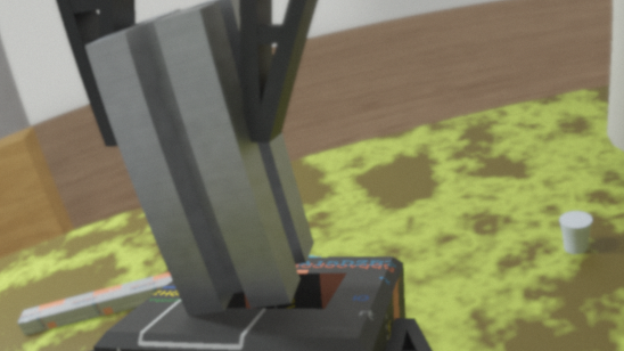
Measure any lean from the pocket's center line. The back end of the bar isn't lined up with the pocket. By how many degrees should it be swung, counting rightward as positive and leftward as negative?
+13°
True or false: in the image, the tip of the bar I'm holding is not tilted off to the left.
True
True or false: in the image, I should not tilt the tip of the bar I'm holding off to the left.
False
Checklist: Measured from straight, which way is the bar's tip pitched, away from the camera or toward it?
The tip is pitched 11° away from the camera.
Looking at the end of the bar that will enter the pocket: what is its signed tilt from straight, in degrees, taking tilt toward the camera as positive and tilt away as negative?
-11°
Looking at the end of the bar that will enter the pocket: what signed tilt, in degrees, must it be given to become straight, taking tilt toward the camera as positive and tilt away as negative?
11°
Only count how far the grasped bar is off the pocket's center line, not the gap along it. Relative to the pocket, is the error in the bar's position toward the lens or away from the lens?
Toward the lens
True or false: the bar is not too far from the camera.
True
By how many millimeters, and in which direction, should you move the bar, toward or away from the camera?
3.6 mm away from the camera
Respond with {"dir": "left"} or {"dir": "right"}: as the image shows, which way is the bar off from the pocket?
{"dir": "left"}
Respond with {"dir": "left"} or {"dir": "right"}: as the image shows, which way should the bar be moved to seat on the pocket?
{"dir": "right"}
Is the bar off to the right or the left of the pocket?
It's off to the left.
